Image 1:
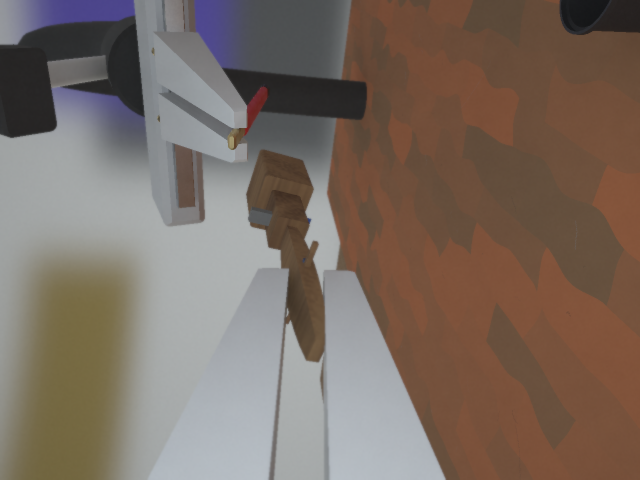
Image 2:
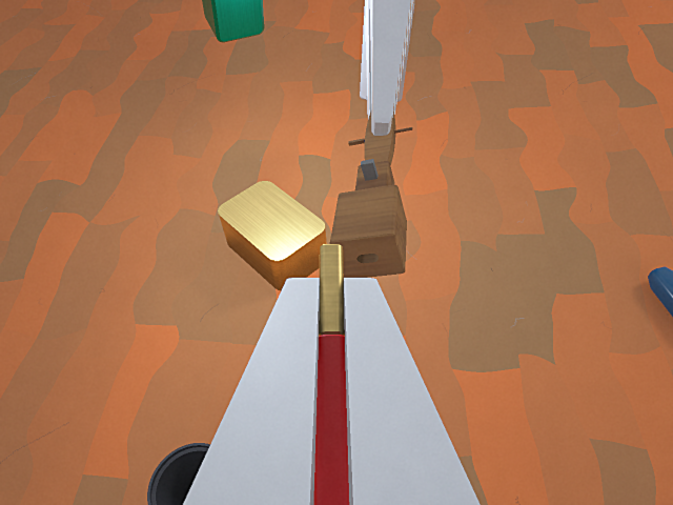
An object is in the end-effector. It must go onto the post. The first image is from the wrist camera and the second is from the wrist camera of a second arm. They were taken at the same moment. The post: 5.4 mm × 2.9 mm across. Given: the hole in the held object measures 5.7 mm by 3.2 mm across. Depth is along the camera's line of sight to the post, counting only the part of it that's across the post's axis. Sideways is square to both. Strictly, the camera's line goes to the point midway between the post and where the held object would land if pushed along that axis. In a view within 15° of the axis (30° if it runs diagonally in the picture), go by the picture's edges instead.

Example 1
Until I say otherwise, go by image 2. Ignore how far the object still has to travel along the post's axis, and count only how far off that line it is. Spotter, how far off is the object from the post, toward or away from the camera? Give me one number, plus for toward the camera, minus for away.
-14.9 mm

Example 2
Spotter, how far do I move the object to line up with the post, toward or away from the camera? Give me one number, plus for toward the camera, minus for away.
+14.9 mm

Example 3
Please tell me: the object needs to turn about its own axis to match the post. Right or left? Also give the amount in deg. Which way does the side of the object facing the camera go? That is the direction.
17 degrees right

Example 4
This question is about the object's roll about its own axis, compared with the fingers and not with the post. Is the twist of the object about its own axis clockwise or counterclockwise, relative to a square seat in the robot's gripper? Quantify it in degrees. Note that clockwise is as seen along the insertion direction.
18 degrees clockwise

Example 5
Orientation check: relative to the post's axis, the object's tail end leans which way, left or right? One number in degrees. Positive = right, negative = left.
7

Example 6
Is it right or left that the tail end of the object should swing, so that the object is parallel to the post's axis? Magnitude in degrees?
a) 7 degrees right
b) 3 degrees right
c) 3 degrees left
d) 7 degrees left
d

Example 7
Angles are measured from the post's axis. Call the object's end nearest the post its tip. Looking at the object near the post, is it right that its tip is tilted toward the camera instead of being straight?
Yes

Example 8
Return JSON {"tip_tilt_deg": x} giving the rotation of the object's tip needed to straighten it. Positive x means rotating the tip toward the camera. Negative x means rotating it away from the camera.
{"tip_tilt_deg": -11}

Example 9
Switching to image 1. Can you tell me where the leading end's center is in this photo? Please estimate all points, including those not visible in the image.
[274, 178]

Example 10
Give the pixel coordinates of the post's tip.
[231, 142]

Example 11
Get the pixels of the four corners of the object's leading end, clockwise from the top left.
[260, 148], [304, 160], [287, 206], [245, 195]

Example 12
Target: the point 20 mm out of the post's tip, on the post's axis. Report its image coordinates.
[221, 158]

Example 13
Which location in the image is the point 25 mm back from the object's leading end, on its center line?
[283, 215]

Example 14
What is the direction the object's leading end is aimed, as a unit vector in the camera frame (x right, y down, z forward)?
[-0.17, -0.52, 0.84]

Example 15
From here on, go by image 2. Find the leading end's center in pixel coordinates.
[367, 258]

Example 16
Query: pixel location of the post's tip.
[331, 245]

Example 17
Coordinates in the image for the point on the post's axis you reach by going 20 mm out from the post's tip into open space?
[330, 180]

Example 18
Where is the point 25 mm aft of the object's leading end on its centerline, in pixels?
[374, 197]

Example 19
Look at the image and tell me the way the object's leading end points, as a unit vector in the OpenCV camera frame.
[-0.12, 0.70, -0.71]

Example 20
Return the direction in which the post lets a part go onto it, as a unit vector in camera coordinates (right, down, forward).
[0.01, 0.82, -0.57]

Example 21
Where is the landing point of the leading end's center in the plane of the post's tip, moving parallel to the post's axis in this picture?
[369, 279]

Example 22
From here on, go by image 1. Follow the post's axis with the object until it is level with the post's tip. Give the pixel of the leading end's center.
[275, 172]

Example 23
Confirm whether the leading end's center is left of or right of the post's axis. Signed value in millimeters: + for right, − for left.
17.0

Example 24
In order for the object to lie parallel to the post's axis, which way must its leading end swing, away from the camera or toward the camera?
away

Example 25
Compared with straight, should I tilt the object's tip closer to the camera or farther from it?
Farther from the camera.
